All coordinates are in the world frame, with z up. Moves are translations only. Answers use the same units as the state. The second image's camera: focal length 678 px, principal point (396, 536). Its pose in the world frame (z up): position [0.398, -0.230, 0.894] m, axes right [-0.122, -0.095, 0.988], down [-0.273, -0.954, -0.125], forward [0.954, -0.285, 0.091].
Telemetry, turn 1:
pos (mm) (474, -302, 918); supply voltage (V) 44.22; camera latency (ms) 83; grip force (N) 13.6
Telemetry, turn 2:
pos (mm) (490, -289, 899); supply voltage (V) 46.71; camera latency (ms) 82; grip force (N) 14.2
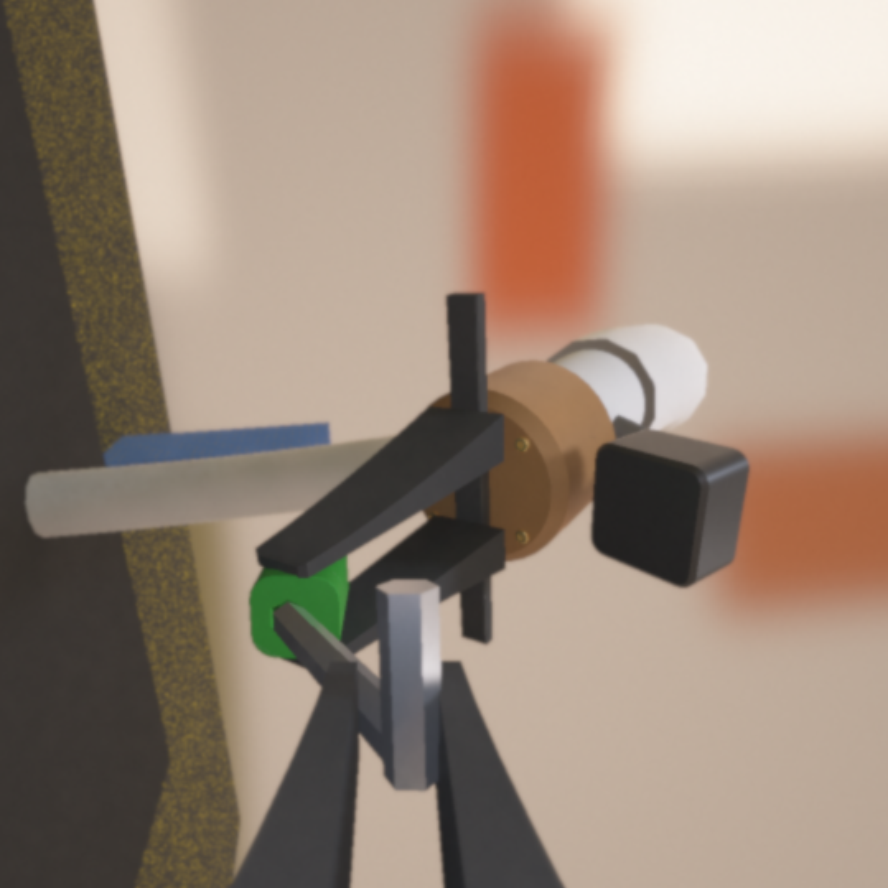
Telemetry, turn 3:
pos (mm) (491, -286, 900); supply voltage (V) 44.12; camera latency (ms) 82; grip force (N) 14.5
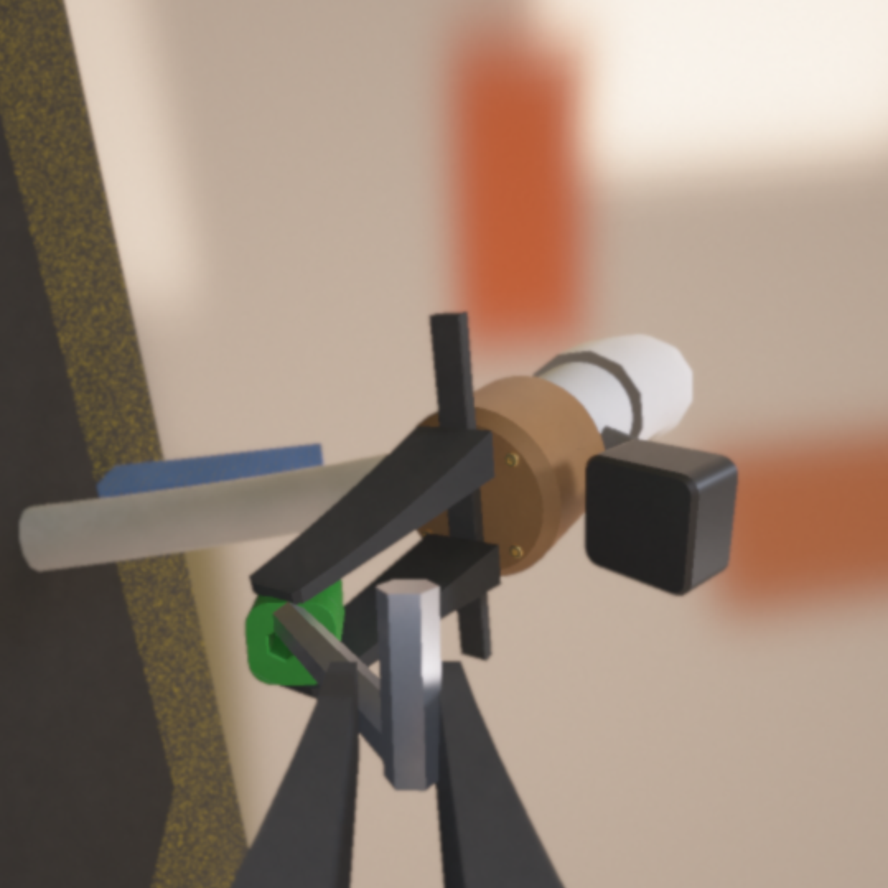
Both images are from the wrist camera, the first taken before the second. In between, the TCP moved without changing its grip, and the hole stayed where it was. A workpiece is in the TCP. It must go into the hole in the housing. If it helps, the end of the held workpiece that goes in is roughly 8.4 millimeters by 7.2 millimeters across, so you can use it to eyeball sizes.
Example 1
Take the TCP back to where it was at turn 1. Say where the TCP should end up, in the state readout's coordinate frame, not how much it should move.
(474, -302, 918)
